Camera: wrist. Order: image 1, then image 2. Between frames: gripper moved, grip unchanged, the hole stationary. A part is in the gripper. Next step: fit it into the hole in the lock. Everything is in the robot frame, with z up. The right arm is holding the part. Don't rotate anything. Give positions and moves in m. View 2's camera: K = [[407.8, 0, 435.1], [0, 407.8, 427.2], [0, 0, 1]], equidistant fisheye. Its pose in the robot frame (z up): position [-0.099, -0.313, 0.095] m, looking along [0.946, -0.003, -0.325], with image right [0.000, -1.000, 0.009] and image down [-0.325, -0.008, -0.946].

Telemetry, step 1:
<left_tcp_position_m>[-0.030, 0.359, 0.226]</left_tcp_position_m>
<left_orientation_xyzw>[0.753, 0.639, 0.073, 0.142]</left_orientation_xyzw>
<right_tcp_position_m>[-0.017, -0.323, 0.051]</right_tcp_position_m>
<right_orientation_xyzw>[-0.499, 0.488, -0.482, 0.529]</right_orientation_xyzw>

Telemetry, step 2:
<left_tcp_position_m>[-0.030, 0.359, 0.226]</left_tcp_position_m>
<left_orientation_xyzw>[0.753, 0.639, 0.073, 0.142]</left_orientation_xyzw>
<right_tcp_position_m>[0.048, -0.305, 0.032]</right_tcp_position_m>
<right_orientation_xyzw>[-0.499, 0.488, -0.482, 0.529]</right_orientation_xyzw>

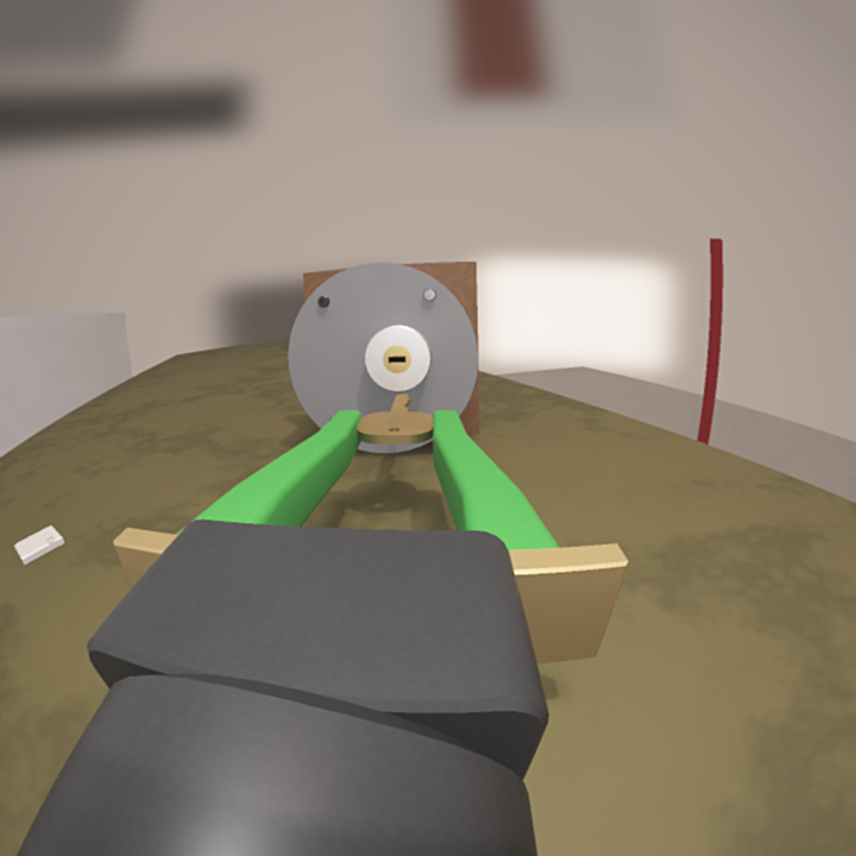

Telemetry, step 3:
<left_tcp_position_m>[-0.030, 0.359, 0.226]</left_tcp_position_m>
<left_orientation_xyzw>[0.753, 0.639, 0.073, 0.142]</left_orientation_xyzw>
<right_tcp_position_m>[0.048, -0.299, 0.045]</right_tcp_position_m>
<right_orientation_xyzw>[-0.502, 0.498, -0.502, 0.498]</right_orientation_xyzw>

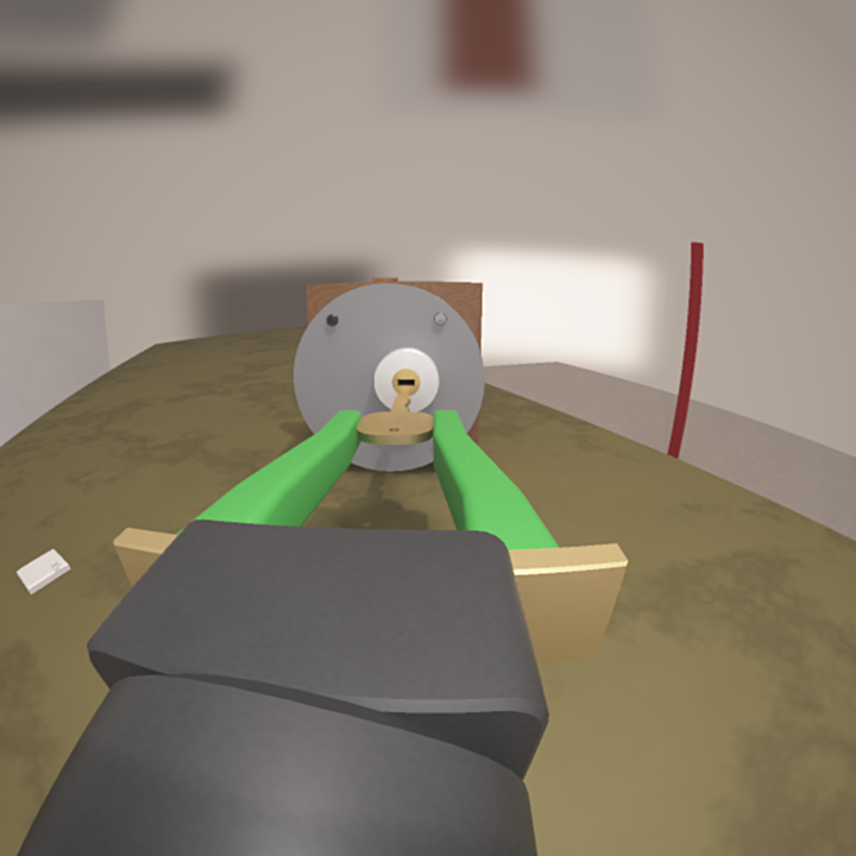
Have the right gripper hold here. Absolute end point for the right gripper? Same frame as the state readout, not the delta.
[0.048, -0.299, 0.045]

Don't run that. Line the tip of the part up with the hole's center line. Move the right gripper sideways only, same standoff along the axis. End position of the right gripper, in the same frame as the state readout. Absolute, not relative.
[0.048, -0.300, 0.051]
